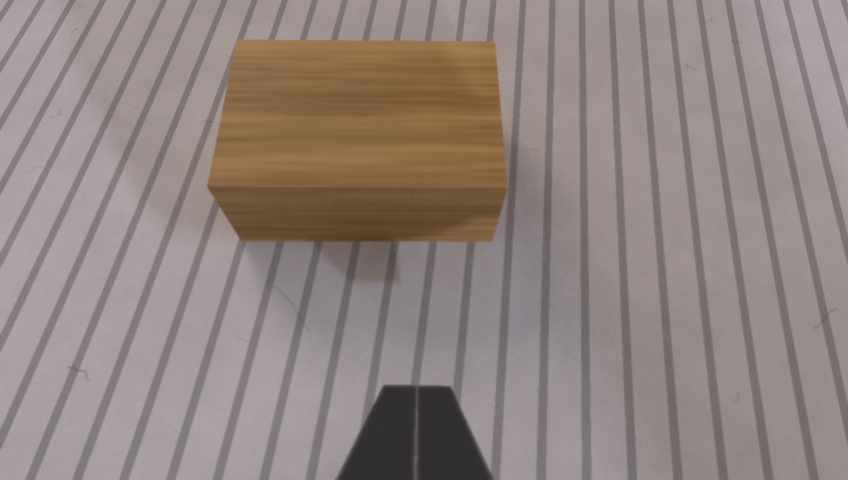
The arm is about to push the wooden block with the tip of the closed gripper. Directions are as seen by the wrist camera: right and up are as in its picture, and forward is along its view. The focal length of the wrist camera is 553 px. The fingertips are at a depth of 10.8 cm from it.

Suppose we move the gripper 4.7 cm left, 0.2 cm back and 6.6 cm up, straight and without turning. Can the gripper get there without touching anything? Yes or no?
Yes

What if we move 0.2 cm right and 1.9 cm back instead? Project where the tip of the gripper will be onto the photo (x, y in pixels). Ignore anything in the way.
(425, 435)

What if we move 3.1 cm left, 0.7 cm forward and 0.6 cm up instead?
(266, 363)
